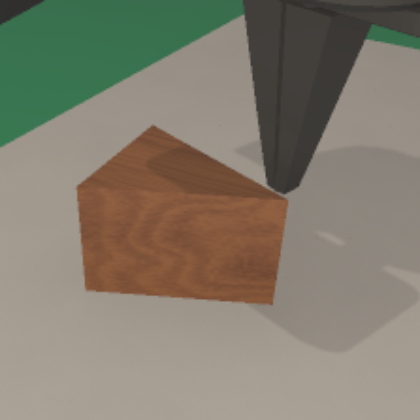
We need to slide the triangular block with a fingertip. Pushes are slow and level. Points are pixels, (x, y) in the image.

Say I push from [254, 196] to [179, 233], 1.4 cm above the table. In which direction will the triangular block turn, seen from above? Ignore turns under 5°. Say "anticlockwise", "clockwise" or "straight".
straight
